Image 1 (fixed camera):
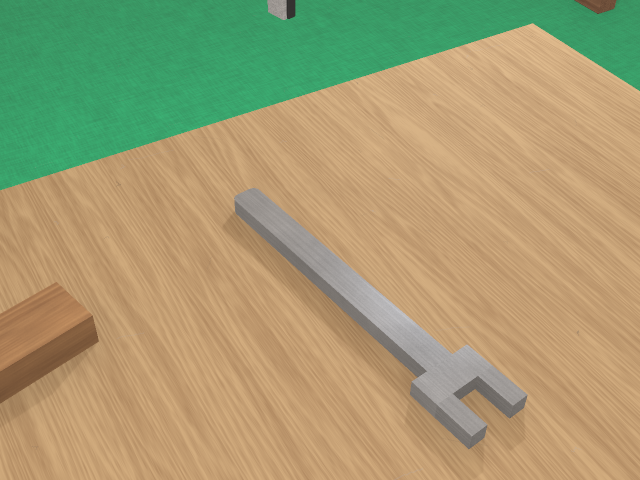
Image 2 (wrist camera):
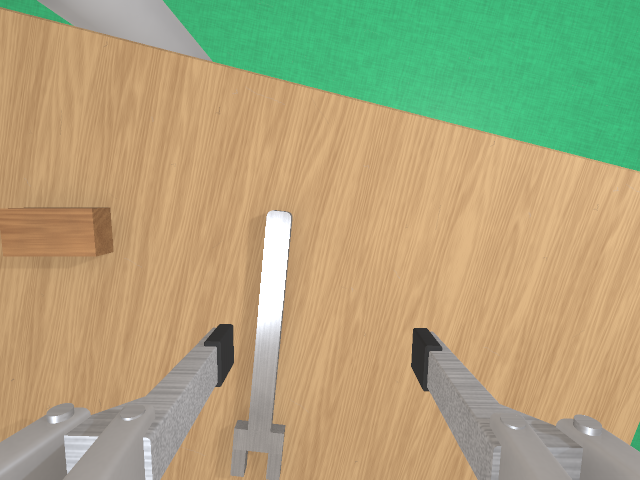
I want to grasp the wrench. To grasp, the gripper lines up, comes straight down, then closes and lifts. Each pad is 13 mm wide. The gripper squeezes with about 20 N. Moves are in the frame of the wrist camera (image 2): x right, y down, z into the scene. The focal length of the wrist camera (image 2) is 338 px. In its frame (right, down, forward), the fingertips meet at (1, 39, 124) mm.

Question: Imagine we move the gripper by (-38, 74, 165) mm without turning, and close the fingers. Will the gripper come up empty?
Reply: No

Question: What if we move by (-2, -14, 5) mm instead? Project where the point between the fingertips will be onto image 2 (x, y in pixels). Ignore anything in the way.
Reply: (318, 304)

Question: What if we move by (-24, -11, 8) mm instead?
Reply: (259, 312)

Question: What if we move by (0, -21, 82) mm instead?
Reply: (321, 268)

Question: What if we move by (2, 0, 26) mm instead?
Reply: (326, 327)
